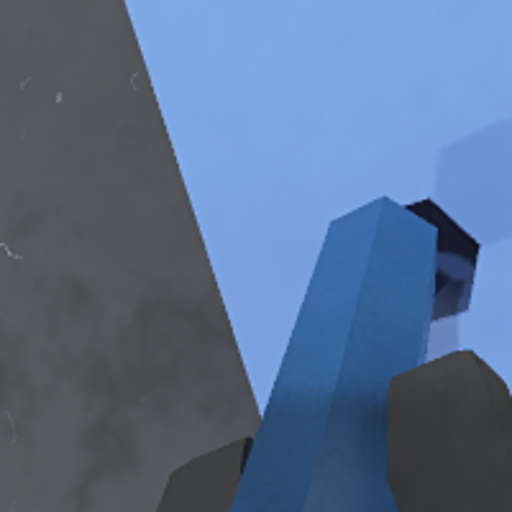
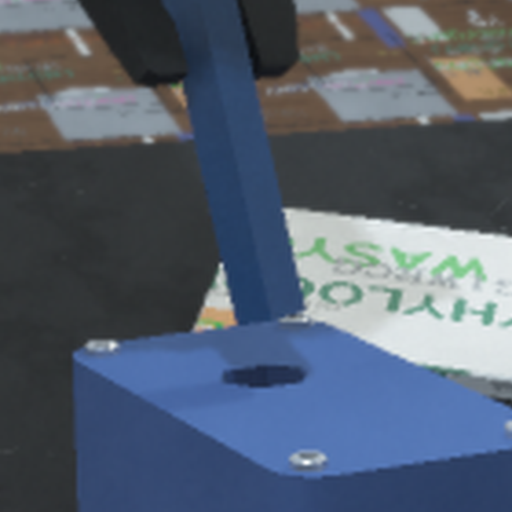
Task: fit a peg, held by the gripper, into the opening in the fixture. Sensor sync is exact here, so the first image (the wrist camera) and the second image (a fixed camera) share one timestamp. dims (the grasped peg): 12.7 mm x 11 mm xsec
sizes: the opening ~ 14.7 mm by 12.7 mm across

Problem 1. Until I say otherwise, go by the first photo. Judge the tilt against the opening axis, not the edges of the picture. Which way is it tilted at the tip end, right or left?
left
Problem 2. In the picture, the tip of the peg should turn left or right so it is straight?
right
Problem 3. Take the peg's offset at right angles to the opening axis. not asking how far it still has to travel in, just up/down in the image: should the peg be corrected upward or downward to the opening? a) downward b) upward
a
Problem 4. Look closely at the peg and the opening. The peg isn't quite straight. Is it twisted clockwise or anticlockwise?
anticlockwise
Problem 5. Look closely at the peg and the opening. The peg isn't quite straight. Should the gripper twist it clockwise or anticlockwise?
clockwise
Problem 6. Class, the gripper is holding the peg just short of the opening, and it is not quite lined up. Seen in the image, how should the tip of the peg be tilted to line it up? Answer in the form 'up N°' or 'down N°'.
down 8°
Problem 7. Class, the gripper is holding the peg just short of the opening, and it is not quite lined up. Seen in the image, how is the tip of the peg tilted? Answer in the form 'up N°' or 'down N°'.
up 8°
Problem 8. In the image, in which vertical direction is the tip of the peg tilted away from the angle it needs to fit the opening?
Up
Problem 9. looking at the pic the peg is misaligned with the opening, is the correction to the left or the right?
to the right
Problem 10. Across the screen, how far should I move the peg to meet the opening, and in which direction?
1.0 mm to the right
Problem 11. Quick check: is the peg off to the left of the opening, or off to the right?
It's off to the left.
